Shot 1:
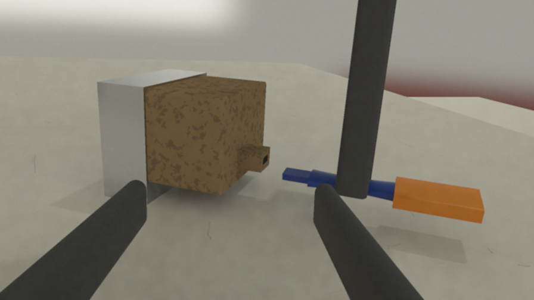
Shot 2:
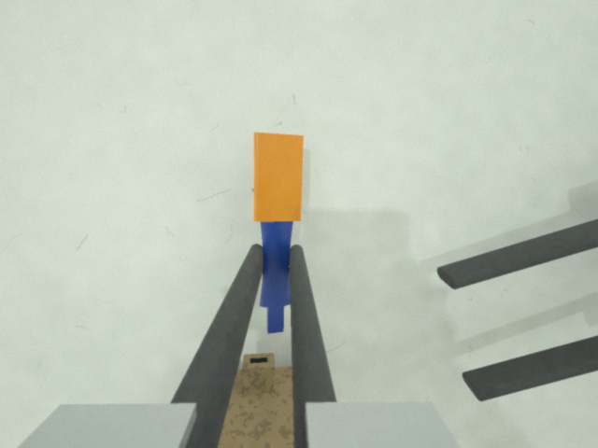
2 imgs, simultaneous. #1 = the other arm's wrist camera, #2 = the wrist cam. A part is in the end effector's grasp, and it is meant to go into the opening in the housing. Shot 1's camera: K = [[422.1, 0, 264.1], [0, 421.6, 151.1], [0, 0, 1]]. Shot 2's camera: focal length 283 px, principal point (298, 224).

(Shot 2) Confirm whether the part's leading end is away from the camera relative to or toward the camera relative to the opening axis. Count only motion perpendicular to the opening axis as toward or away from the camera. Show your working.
Shot 2: tip at (275, 331), opening at (258, 360)
Shot 1: tip at (284, 173), opening at (265, 159)
Let g be the gap along the axis, d the offset away from shot 2's camera, and s the offset to the right in shot 2
s ≈ 7.0 mm
In shot 2 it looks 11.3 mm out along the axis: 0.82 g + 0.57 d - 0.02 s = 11.3
In shot 1 it looks 5.1 mm across the axis (down is positive): 0.95 d + 0.31 s = 5.1
Solving: g = 11.8 mm, d = 3.1 mm
Answer: away
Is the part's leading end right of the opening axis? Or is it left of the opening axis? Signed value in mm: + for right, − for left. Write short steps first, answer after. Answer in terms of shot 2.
Tip at (275, 331), opening at (258, 360)
Gap along the axis ≈ 11.8 mm
Pushed straight in, it lands at (274, 355)
Its miss has a component of 15.9 px right
Scale that way ≈ 2.27 px/mm
Offset = 15.9 / 2.27 = 7.0 mm
Answer: +7.0
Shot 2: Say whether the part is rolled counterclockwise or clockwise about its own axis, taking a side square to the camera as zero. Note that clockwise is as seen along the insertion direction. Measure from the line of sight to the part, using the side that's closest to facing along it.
counterclockwise
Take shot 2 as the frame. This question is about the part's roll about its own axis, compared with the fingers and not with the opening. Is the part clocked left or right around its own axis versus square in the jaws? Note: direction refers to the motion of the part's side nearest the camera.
right
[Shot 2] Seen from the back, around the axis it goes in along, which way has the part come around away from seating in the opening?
Counterclockwise
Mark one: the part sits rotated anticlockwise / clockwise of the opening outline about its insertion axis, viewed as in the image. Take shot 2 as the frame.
anticlockwise
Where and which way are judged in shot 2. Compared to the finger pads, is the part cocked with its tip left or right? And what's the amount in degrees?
0°
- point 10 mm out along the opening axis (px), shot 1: (285, 162)
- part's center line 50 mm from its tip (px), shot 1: (394, 191)
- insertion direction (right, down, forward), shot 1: [-0.95, -0.14, 0.29]
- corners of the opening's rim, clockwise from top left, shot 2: (250, 358), (267, 357), (267, 362), (249, 363)
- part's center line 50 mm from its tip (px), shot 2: (277, 219)
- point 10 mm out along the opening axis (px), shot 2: (258, 339)
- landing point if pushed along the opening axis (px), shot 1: (260, 169)
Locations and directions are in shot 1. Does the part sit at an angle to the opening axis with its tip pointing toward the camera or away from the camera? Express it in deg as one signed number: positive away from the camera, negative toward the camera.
0
